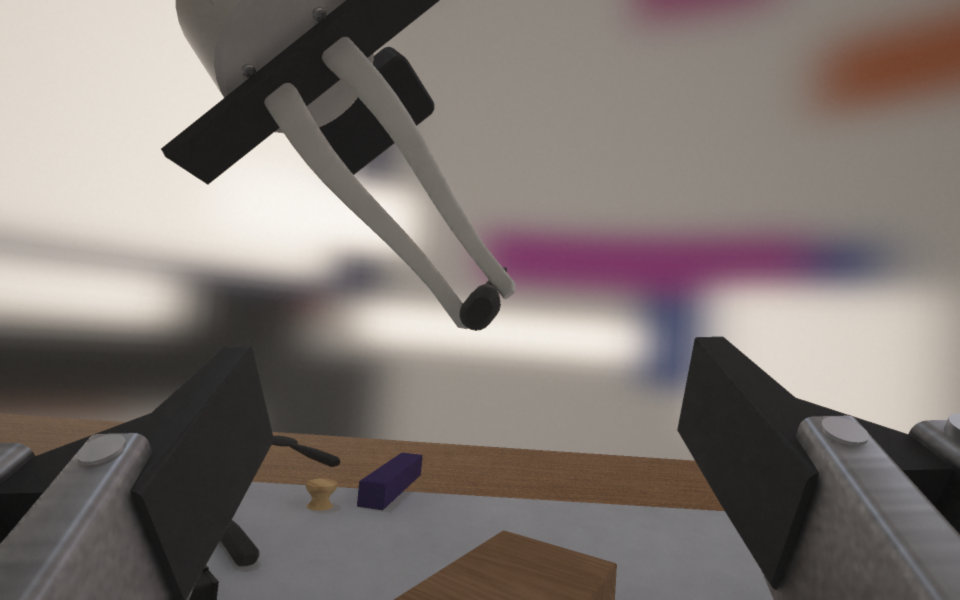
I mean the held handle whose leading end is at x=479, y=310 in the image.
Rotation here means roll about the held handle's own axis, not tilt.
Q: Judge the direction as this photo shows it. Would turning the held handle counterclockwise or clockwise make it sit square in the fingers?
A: Clockwise
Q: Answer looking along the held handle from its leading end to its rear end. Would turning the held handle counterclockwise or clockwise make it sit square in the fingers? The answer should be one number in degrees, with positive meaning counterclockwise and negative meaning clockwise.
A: -14
